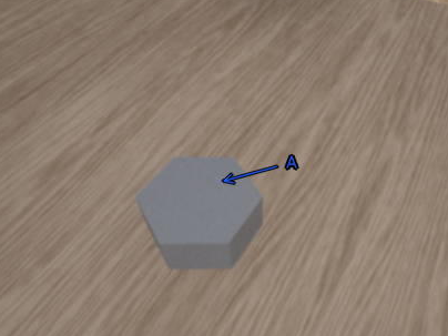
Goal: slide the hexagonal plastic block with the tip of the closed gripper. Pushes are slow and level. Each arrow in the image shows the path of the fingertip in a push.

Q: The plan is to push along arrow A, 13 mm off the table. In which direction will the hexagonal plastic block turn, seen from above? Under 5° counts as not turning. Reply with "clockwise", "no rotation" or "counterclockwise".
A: counterclockwise
